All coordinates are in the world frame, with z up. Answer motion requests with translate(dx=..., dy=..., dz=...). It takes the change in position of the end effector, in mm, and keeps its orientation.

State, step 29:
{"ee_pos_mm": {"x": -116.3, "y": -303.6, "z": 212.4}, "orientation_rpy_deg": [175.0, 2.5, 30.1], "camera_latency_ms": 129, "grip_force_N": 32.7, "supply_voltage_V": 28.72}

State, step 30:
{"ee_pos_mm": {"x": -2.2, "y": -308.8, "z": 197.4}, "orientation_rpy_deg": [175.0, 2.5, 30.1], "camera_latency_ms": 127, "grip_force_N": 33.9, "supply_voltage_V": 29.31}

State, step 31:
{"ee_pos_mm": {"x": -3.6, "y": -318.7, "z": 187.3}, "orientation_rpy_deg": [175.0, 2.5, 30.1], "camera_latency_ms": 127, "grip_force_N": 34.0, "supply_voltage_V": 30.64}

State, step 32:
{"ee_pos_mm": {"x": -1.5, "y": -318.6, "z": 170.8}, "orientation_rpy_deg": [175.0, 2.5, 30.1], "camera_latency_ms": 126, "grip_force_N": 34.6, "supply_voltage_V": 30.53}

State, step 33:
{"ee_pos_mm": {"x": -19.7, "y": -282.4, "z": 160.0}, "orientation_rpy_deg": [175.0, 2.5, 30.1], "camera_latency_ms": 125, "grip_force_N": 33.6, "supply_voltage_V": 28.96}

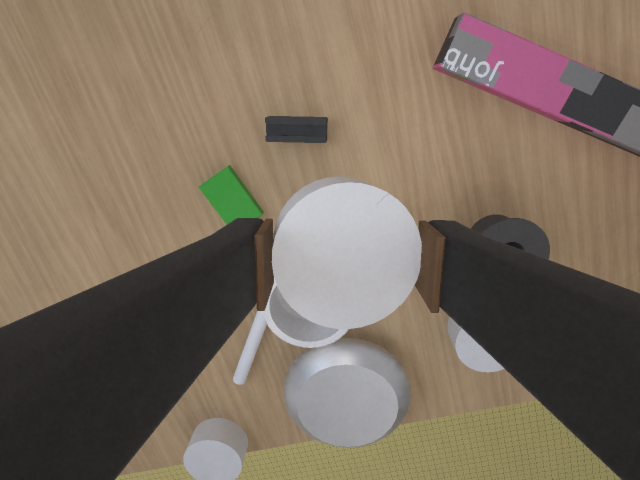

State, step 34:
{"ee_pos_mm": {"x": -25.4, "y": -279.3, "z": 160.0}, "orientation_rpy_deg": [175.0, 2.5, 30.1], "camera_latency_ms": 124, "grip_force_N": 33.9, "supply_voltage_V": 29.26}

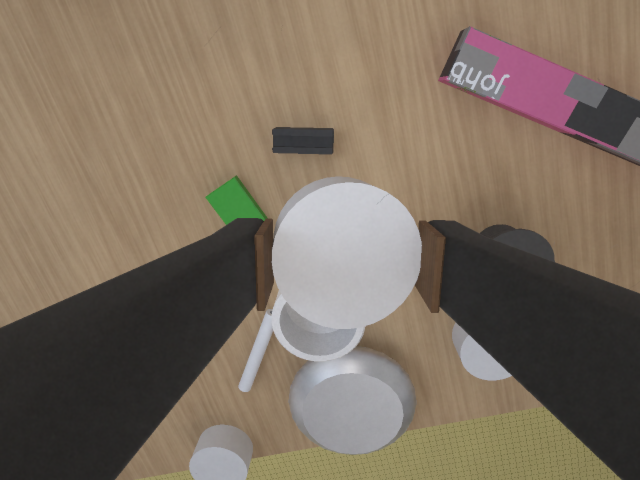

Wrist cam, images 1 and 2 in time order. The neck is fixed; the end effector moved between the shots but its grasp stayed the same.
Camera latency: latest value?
124 ms
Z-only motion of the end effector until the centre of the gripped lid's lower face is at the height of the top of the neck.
translate(dx=0.0, dy=0.0, dz=-4.5)
